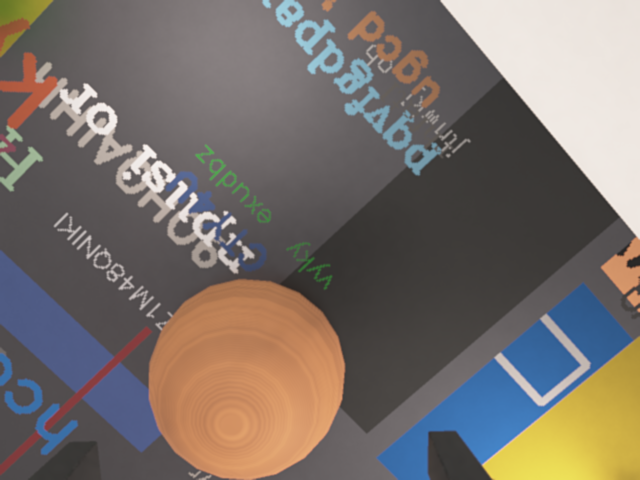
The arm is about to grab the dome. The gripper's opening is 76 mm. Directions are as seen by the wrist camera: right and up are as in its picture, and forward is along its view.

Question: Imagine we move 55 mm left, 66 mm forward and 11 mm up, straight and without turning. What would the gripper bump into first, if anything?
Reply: The dome
